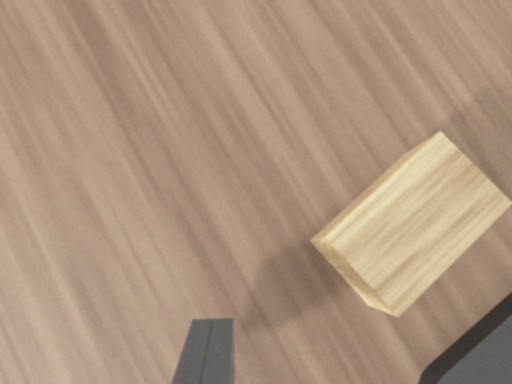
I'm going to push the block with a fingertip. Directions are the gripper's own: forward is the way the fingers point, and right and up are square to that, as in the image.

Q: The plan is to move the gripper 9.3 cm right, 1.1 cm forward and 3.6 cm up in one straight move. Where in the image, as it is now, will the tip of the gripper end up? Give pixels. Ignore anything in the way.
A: [508, 211]

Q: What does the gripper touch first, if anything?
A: The block

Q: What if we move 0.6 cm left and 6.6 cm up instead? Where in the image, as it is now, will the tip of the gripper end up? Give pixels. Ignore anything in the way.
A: [186, 115]
